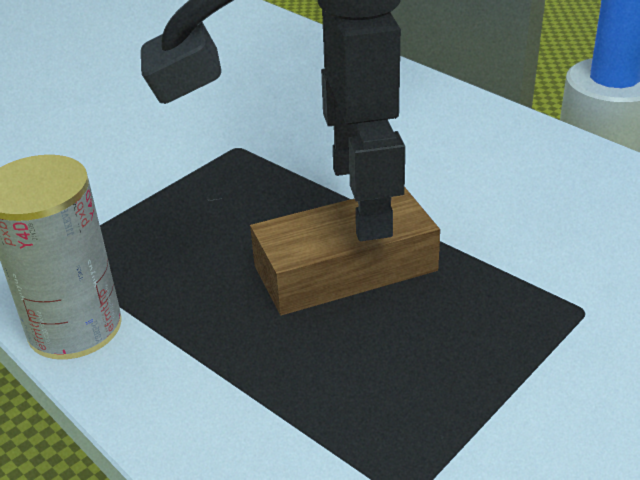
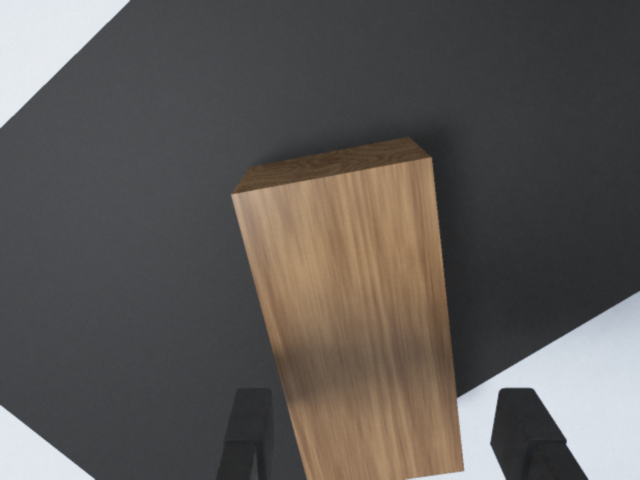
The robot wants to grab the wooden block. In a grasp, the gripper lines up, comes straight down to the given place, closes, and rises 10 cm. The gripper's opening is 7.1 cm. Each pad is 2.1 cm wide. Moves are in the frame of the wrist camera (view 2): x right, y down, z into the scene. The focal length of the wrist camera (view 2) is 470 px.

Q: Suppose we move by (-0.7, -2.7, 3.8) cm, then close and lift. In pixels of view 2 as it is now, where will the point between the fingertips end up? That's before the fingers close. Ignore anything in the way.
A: (352, 314)

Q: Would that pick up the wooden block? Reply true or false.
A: true
